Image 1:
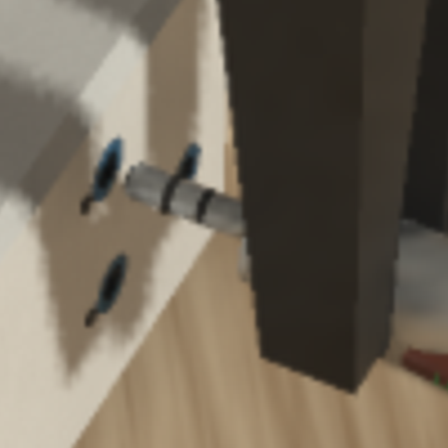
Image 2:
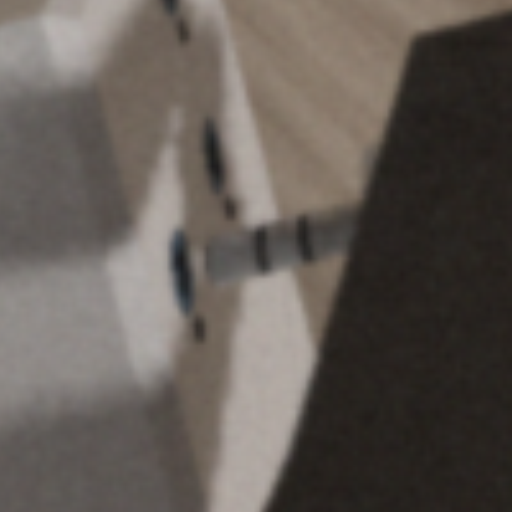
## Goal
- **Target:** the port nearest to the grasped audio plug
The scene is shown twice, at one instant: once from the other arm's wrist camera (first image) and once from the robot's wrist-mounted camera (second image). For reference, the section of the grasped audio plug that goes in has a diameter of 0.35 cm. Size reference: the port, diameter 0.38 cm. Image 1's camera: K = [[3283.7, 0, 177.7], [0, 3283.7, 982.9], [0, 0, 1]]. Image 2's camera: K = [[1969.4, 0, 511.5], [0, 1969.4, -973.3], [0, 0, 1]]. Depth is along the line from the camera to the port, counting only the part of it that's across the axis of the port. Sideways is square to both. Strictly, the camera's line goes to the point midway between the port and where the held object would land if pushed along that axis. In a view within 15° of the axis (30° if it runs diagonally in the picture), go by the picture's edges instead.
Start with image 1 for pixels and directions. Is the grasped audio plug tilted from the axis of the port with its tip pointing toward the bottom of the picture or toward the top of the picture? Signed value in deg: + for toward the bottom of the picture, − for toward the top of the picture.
0
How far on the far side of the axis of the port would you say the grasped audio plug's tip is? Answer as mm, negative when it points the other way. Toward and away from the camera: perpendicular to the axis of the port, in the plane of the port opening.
0.1
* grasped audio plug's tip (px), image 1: (129, 177)
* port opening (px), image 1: (108, 169)
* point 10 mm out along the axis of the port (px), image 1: (202, 206)
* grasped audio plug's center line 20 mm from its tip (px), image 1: (321, 250)
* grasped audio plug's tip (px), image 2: (209, 263)
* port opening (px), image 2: (181, 272)
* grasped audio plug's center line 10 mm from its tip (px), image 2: (330, 232)
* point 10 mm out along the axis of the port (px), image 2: (303, 240)
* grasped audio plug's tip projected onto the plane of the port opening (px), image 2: (181, 270)
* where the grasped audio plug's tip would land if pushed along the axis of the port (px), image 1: (108, 169)
